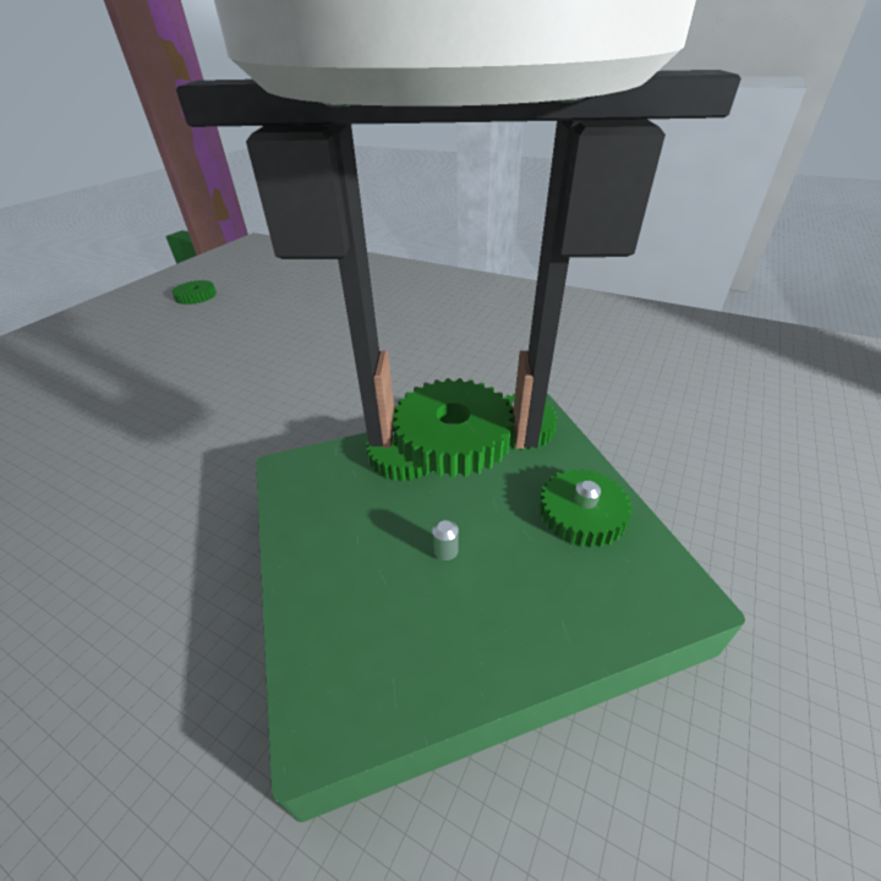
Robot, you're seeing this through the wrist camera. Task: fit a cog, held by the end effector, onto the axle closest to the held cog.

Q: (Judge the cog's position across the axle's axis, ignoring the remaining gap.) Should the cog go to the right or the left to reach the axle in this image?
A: The left
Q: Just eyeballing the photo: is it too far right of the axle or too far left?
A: It's too far right.
